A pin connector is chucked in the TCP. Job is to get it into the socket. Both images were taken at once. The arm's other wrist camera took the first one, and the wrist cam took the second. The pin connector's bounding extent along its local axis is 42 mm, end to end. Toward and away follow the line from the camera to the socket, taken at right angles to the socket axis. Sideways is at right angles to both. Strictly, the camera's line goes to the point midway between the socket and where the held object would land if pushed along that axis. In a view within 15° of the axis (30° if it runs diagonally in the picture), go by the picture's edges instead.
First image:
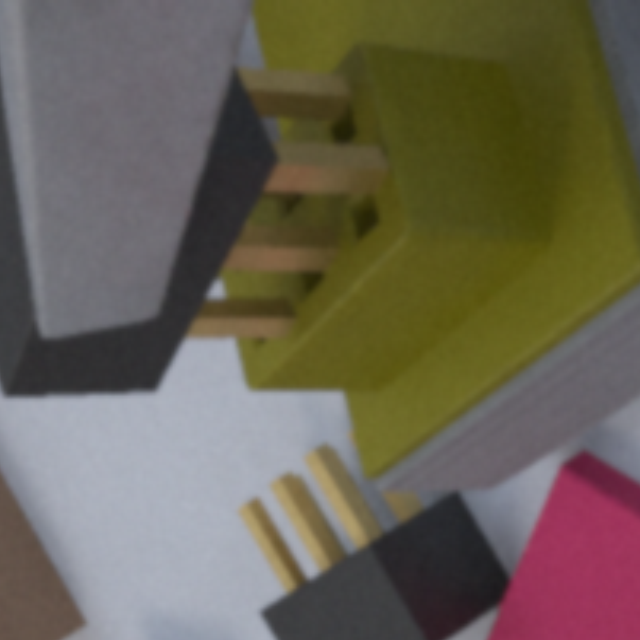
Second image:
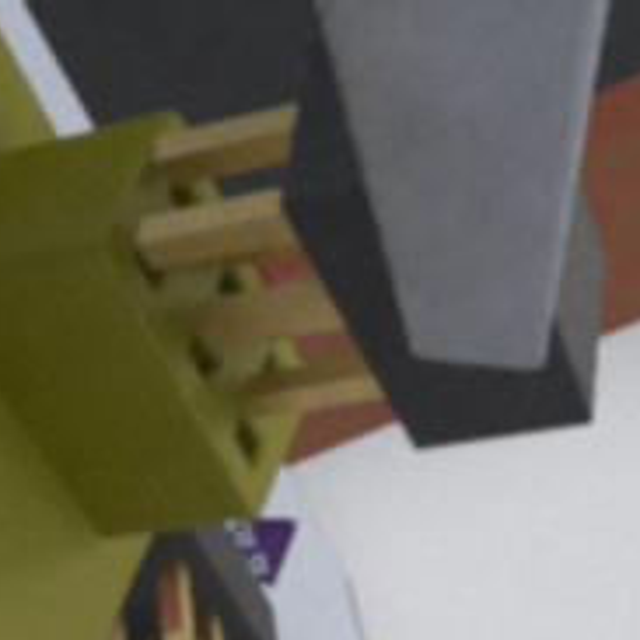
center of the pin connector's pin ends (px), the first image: (312, 213)
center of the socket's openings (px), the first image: (297, 230)
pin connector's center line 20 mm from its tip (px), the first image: (176, 209)
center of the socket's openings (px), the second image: (220, 323)
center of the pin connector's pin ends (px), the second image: (210, 285)
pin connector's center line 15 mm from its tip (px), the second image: (328, 261)
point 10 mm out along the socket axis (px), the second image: (295, 309)
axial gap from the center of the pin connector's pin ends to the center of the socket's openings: 0.8 mm
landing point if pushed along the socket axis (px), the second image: (203, 286)
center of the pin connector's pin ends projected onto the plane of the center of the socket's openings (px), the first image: (317, 213)
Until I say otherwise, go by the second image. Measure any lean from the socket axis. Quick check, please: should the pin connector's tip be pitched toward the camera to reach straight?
No
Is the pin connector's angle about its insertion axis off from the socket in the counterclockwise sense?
Yes.
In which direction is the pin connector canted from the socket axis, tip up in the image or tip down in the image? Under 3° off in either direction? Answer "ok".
ok
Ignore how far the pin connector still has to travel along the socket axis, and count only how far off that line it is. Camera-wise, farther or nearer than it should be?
Nearer
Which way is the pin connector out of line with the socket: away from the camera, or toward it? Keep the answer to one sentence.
It is out of line toward the camera.
